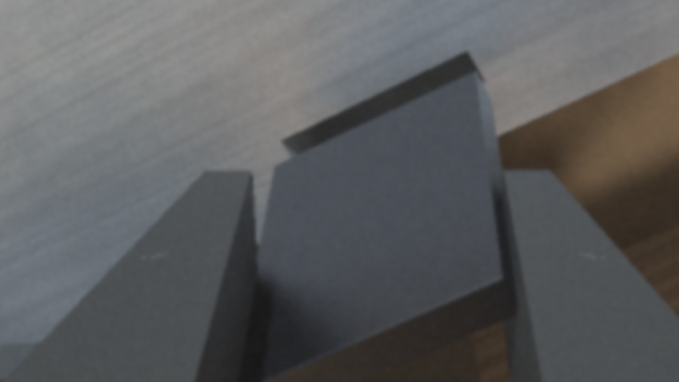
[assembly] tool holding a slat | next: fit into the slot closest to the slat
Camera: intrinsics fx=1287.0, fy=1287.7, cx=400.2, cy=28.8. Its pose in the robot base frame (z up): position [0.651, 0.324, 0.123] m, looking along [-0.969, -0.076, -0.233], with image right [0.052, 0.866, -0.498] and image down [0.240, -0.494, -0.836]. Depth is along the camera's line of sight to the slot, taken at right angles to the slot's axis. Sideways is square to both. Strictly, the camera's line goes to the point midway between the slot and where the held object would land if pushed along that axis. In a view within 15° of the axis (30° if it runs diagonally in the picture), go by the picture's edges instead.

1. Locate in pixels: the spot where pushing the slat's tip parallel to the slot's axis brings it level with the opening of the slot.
(392, 106)

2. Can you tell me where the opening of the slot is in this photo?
(381, 112)

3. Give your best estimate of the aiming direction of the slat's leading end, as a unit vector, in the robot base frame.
[-0.99, 0.12, 0.10]

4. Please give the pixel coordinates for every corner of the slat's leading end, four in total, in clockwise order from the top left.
(274, 165), (475, 70), (491, 99), (291, 192)

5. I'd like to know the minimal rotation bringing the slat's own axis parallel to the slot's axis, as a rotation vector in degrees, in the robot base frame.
[-1, -6, -7]

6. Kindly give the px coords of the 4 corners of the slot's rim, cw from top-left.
(279, 140), (467, 50), (486, 82), (299, 171)

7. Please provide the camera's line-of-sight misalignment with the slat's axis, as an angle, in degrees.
27

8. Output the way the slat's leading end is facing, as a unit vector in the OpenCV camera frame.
[0.00, -0.38, 0.92]

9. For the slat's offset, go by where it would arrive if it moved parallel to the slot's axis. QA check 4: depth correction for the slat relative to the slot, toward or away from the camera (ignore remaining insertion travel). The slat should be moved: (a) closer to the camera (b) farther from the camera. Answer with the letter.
b

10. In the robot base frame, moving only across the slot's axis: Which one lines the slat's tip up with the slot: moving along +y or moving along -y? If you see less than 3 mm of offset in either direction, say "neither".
neither

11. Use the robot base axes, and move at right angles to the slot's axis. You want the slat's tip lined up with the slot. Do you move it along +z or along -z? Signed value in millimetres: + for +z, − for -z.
0

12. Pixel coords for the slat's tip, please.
(381, 132)

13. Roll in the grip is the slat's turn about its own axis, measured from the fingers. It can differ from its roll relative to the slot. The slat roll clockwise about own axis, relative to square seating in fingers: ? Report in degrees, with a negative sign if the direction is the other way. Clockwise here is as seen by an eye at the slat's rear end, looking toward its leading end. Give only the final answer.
-28

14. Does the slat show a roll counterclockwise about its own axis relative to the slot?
no

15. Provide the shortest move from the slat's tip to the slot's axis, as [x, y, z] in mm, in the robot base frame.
[-0.5, -1.9, -0.1]

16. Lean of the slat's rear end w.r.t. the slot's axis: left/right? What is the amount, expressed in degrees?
9° right

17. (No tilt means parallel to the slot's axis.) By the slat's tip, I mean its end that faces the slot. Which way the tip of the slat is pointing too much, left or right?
It points too much to the left.

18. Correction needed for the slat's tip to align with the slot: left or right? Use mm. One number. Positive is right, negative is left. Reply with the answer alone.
-1

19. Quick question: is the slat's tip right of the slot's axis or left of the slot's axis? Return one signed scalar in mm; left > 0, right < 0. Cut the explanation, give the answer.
-1
